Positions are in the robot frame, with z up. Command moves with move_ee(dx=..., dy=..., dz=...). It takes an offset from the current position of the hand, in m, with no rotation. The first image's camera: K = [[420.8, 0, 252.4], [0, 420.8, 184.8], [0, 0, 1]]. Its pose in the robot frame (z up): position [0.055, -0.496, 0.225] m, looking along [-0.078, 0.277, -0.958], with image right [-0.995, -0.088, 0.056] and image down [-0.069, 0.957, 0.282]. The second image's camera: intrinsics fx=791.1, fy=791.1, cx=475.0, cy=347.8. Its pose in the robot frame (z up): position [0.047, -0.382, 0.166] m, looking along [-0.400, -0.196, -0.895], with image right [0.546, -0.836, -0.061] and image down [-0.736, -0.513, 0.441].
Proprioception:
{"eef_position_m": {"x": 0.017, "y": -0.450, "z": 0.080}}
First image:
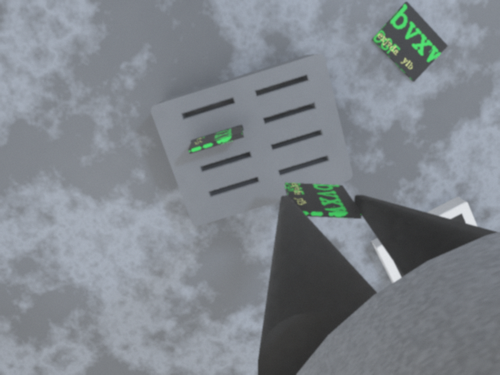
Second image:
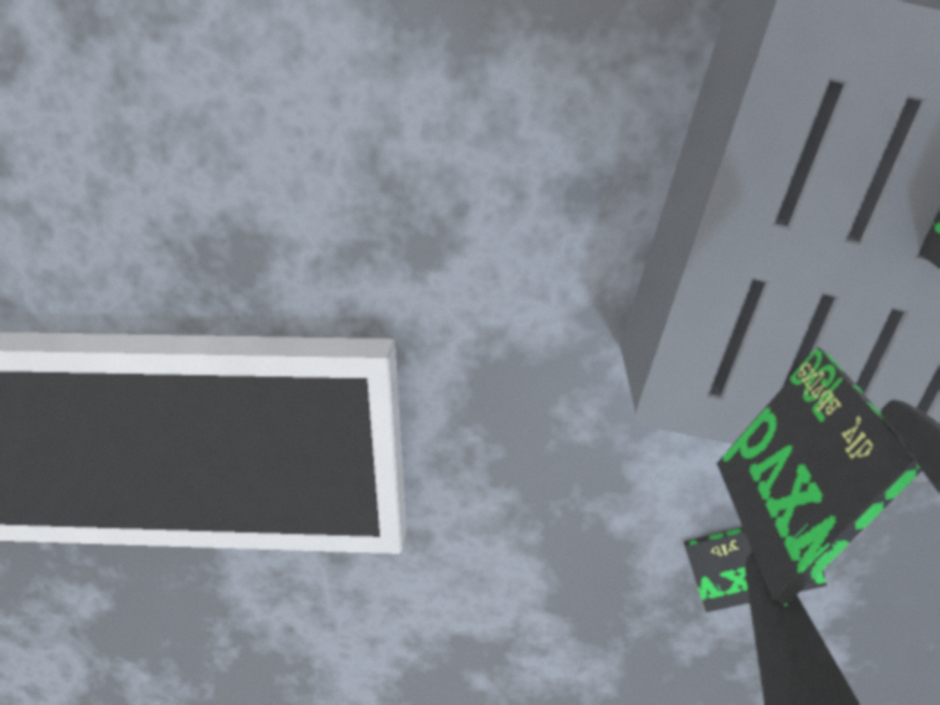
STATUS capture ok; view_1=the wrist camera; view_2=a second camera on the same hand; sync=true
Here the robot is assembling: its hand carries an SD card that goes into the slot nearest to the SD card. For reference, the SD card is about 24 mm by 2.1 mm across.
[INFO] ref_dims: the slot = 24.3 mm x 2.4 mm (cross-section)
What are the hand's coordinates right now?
{"x": 0.017, "y": -0.450, "z": 0.080}
